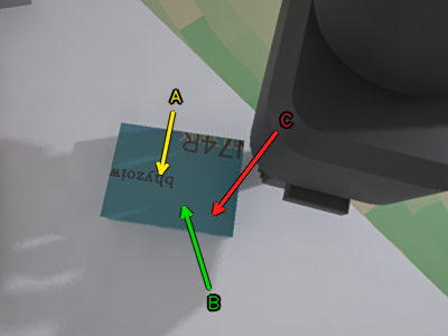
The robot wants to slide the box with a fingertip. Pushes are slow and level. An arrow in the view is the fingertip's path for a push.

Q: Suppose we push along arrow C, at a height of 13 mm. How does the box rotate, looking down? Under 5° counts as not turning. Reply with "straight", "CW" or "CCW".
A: CW
